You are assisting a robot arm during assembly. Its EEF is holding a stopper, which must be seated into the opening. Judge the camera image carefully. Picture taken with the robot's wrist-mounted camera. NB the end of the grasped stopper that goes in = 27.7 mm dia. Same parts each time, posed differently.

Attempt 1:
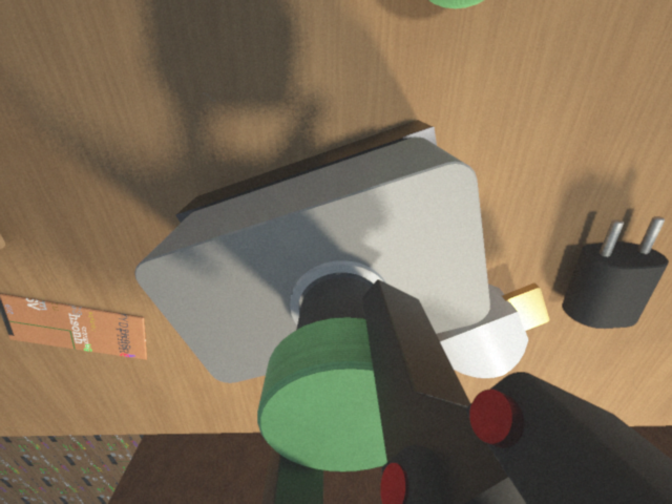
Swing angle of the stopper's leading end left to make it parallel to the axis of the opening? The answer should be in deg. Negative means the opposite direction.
0
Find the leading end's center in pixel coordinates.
(341, 310)

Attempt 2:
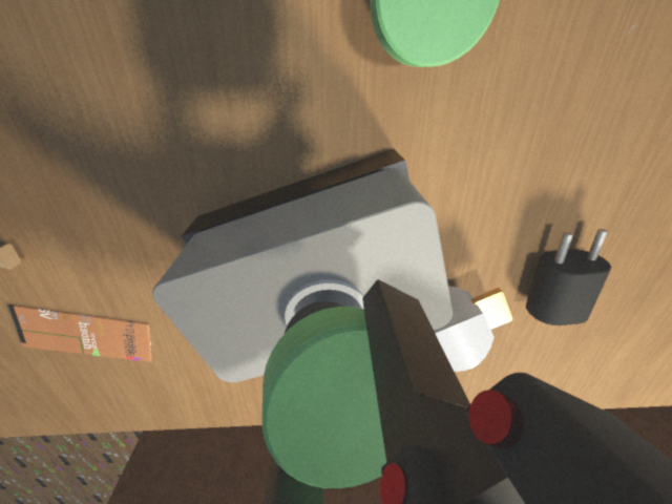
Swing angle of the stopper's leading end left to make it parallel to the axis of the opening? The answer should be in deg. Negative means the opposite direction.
-10
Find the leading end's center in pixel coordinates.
(322, 338)

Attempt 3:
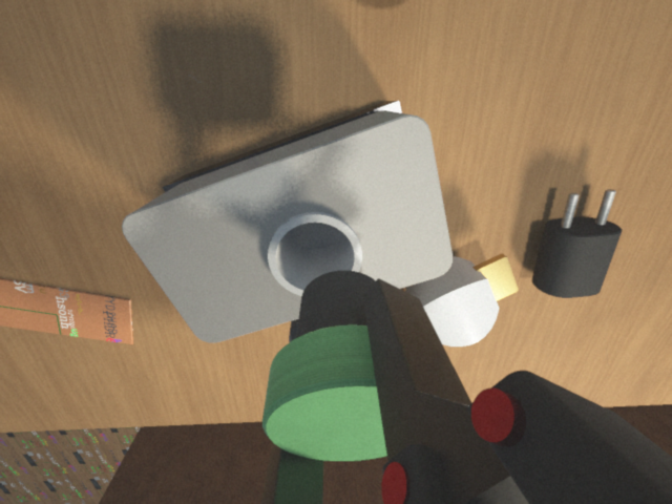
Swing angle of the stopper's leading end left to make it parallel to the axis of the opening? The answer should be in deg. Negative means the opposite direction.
1
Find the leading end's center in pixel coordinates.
(342, 301)

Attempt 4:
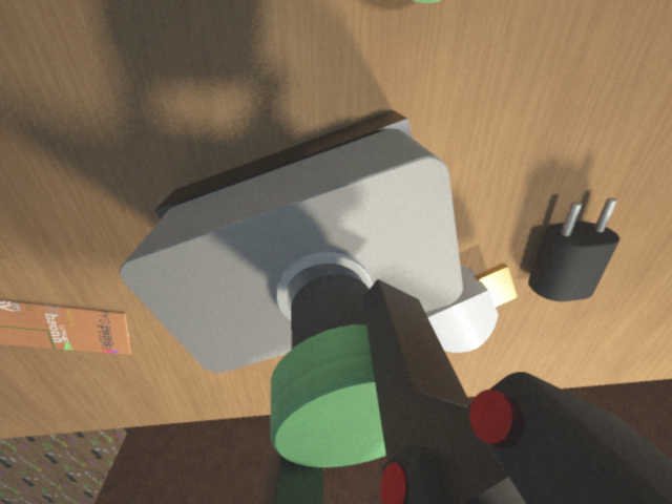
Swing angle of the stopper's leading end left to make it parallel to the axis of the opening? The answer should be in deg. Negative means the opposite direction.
-4
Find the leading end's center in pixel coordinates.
(332, 306)

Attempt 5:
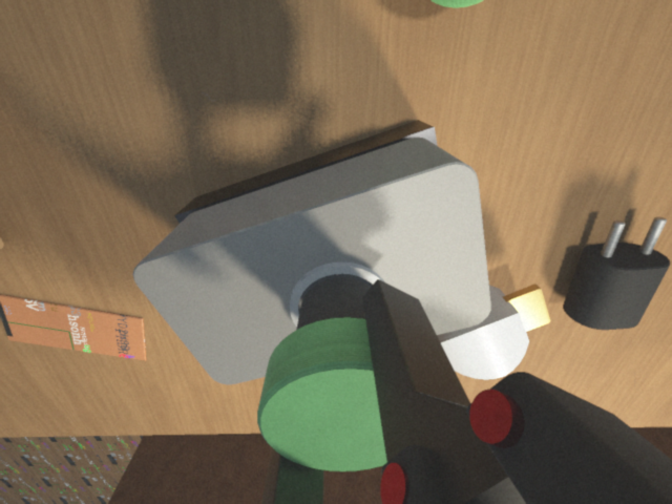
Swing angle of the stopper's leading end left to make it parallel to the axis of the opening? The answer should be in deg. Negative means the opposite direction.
0
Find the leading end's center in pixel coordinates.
(341, 310)

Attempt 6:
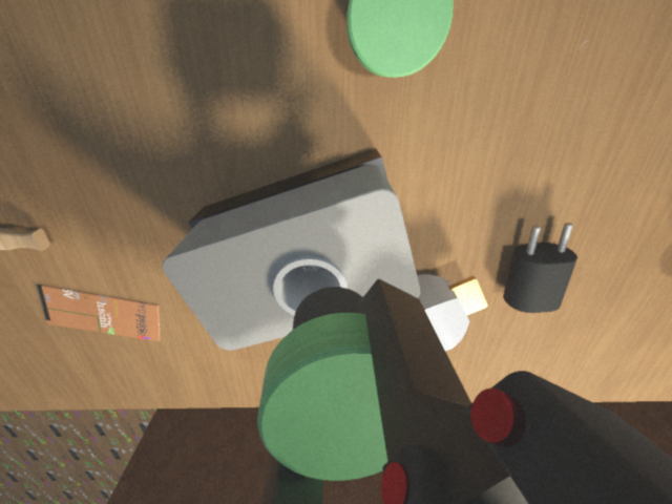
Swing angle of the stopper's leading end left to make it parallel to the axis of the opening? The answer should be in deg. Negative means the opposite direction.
-4
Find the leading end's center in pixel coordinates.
(333, 322)

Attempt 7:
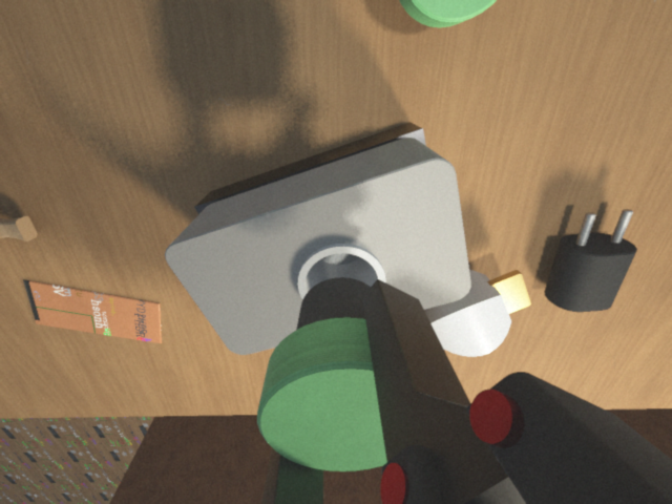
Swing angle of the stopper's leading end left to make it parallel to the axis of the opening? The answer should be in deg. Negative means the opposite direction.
0
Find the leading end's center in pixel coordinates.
(341, 310)
